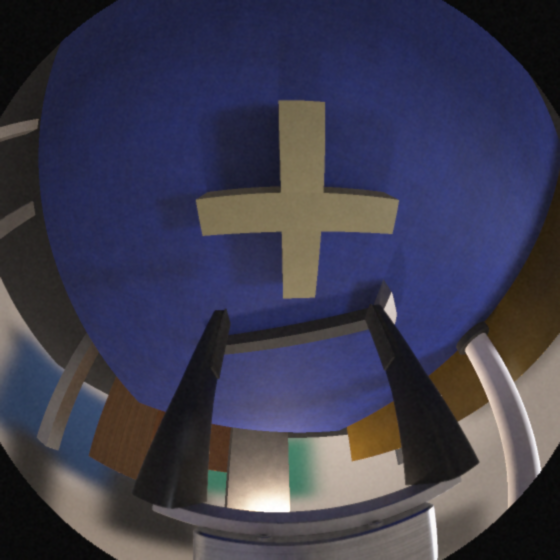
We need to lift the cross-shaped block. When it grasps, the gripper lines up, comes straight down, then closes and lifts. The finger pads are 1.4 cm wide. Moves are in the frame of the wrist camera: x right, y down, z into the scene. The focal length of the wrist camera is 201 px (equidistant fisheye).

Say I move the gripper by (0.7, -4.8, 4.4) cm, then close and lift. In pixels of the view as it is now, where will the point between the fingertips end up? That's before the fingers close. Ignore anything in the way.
(303, 246)

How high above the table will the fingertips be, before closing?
1.1 cm

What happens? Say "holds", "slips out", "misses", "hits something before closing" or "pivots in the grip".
holds
